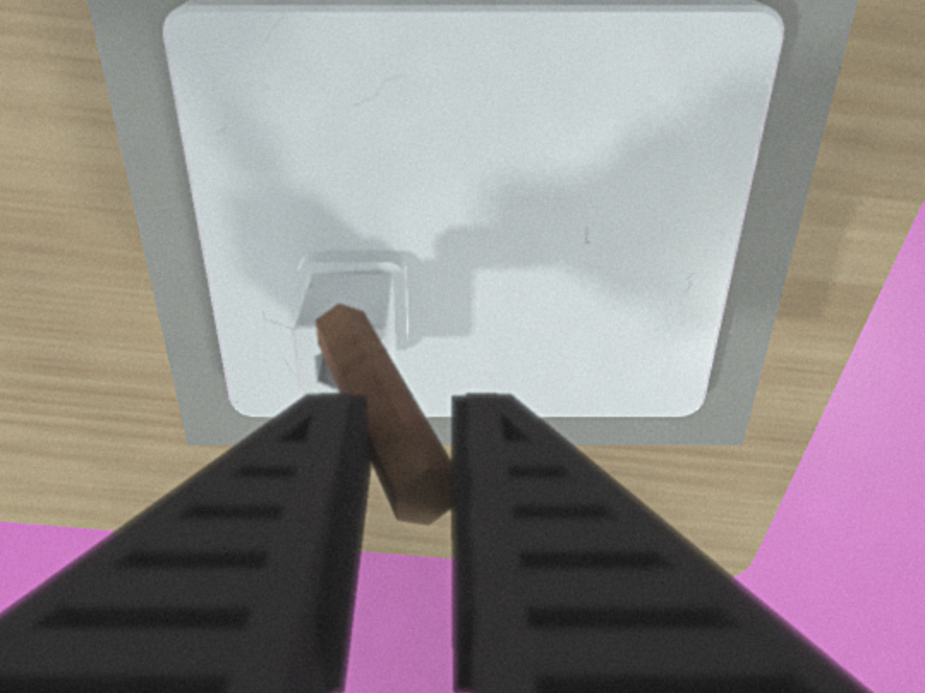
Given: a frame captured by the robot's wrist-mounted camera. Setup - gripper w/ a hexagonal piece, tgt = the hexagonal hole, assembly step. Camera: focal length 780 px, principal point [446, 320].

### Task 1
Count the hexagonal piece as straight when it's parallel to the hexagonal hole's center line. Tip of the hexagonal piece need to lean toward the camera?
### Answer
Yes
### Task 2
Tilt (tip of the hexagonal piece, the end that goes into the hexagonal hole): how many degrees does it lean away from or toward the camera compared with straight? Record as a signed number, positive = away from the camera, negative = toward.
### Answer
6.1°
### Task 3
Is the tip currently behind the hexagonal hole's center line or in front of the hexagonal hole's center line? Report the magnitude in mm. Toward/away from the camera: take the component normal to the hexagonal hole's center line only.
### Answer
In front, 8.9 mm
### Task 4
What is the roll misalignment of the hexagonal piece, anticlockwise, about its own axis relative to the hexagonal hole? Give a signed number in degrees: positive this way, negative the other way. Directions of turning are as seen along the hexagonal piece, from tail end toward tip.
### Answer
0.0
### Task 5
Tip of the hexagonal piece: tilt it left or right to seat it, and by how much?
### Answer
Right by 20.1°
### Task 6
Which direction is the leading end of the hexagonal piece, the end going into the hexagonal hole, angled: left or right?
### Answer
left
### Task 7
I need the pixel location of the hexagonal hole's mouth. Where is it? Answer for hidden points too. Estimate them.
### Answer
[342, 369]
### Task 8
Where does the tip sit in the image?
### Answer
[340, 327]
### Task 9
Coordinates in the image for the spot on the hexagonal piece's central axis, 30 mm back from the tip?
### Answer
[410, 462]
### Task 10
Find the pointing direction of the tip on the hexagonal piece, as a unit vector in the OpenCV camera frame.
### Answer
[-0.36, -0.48, 0.80]
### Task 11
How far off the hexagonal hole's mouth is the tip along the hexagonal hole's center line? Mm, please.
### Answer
2.8 mm
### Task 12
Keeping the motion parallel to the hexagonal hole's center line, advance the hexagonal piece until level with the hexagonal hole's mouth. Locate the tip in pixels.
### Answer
[343, 317]
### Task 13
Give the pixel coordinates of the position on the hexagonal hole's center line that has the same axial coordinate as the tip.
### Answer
[340, 380]
